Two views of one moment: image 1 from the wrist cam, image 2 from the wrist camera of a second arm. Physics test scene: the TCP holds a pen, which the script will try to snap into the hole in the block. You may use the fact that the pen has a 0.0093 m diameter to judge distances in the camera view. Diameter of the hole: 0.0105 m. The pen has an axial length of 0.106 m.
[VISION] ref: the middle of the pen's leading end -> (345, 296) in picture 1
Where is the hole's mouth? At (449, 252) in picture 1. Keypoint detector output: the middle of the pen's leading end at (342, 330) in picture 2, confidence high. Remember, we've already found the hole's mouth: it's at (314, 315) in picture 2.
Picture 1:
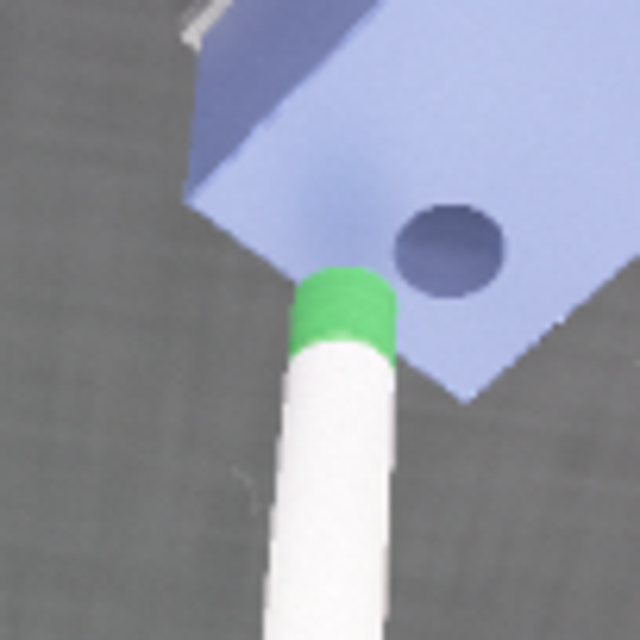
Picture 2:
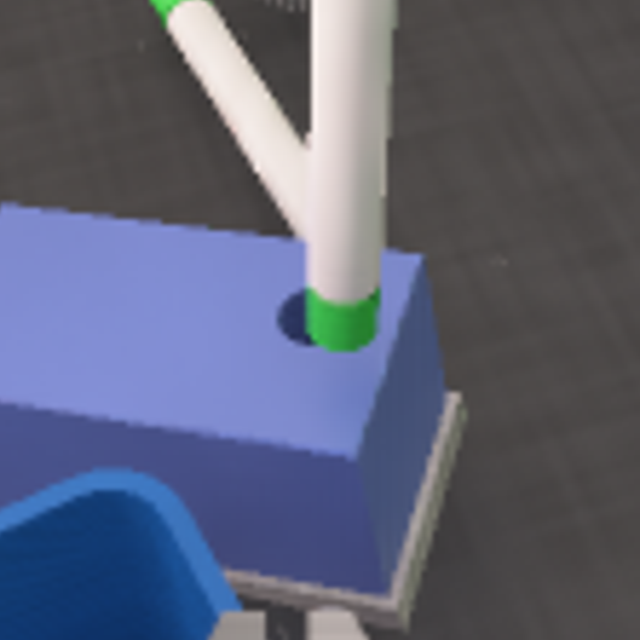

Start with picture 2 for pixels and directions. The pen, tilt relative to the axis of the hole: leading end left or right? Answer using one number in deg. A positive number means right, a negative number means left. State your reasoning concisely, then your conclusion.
Leading end at (342, 330)
50 mm back along its center line: (351, 41)
If it were straight, that would be at (281, 49)
The difference has a component of 70.0 px right
At about 8.78 px/mm, that's 70.0 / 8.78 = 8.0 mm
Its tail end leans asin(8.0 / 50) = 9° that way, so its leading end points left
=> -9

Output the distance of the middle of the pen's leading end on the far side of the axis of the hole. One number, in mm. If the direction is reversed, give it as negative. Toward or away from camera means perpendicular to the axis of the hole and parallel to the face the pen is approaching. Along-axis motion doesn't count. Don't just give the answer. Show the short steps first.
Picture 2: leading end at (342, 330), hole at (314, 315)
Picture 1: leading end at (345, 296), hole at (449, 252)
Let g be the gap along the axis, d the offset away from picture 2's camera, and s the offset to the right in picture 2
s ≈ 3.2 mm
In picture 2 it looks -2.7 mm out along the axis: 0.66 g + 0.75 d - 0.01 s = -2.7
In picture 1 it looks -9.6 mm across the axis (right is positive): 0.93 d - 0.37 s = -9.6
Solving: g = 6.2 mm, d = -9.0 mm
=> -9.0

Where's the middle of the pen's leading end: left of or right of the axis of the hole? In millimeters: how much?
Right, 3.2 mm
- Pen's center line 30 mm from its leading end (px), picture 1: (328, 549)
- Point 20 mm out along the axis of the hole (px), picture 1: (461, 380)
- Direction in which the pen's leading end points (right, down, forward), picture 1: [0.05, -0.74, 0.67]
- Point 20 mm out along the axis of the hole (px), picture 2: (292, 216)
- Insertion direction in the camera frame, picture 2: [0.15, 0.72, 0.67]
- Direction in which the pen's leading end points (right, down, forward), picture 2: [-0.01, 0.74, 0.67]
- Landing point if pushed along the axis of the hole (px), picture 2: (349, 360)
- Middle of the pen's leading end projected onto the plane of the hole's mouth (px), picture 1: (345, 258)

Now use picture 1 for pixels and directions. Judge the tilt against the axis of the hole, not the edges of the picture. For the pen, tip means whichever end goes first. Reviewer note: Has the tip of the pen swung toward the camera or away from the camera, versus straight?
The tip has swung 8° toward the camera.
